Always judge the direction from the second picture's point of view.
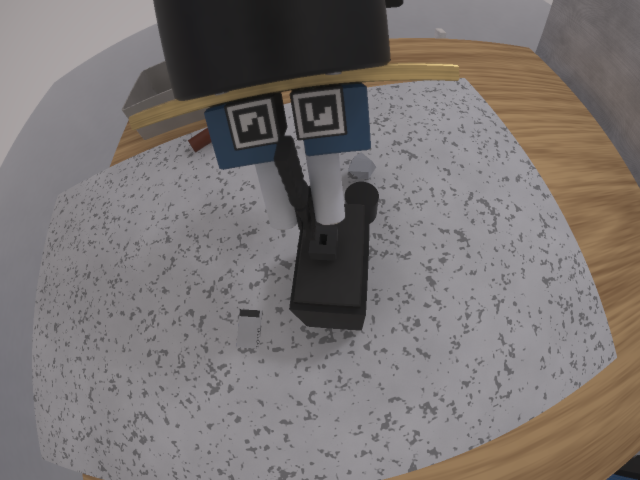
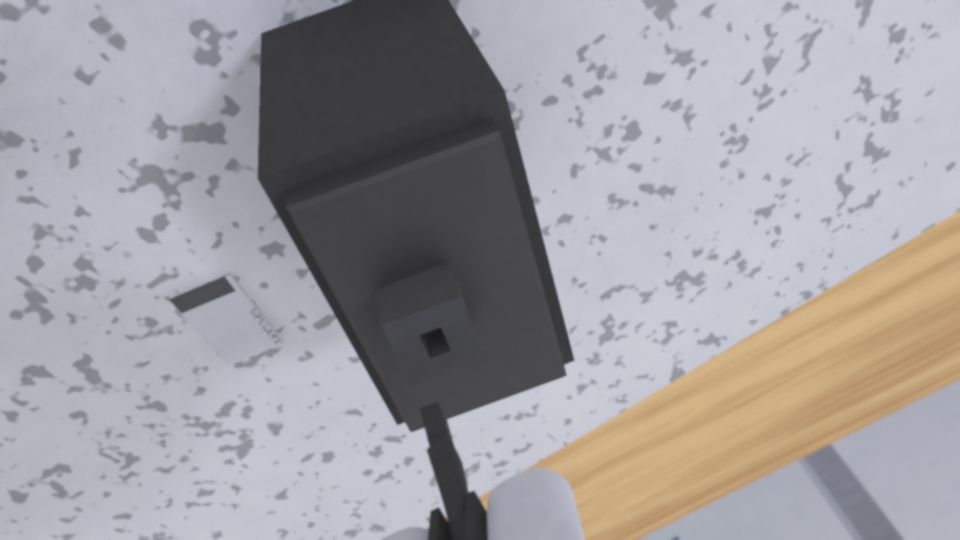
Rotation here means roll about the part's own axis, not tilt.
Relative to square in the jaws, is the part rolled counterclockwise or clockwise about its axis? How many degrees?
10.0° clockwise
